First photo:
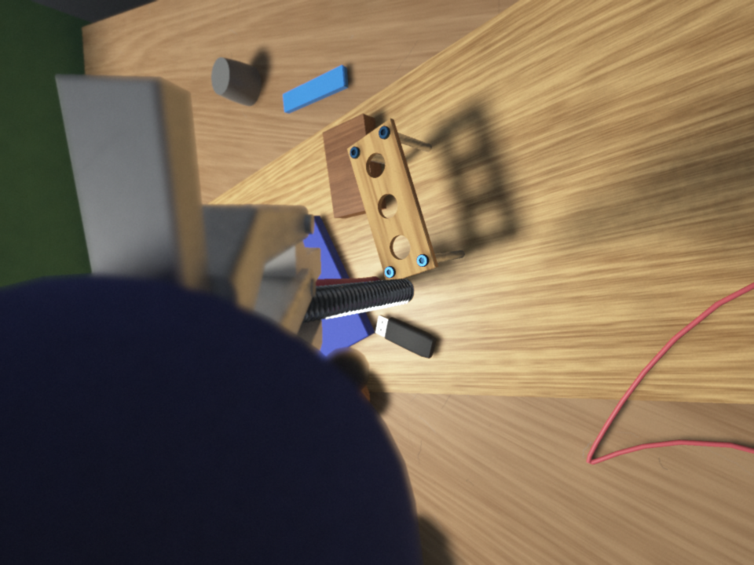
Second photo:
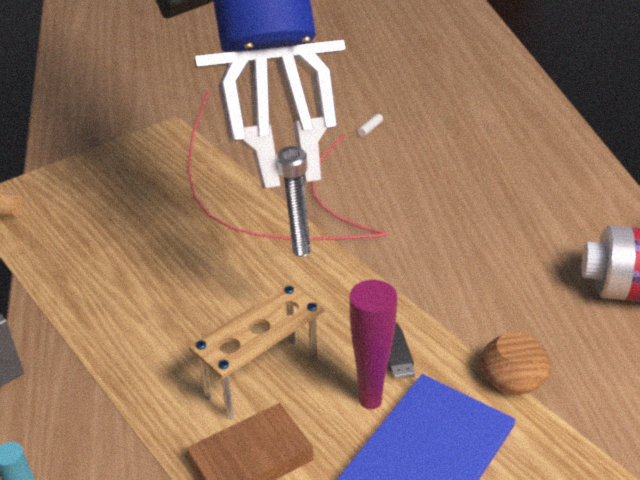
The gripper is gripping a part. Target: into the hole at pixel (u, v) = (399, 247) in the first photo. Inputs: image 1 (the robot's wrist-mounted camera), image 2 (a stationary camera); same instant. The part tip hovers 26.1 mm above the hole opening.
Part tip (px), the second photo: [301, 251]
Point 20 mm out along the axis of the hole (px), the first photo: [377, 249]
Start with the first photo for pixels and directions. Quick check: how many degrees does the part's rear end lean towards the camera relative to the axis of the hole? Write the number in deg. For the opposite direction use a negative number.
-1
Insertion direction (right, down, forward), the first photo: [0.60, -0.13, 0.79]
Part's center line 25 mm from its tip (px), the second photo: [298, 221]
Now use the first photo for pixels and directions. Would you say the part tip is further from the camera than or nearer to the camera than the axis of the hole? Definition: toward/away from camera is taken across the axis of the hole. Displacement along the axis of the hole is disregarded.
Nearer
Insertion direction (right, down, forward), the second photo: [0.02, 0.77, 0.63]
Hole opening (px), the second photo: [288, 308]
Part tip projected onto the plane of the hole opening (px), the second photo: [302, 281]
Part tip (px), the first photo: [404, 290]
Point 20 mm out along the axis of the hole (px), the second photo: [287, 284]
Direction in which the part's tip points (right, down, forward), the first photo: [0.63, -0.06, 0.77]
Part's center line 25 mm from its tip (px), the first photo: [369, 295]
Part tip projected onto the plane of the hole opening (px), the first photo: [431, 283]
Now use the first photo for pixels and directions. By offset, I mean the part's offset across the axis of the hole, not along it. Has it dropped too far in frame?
Yes
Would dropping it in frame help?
No
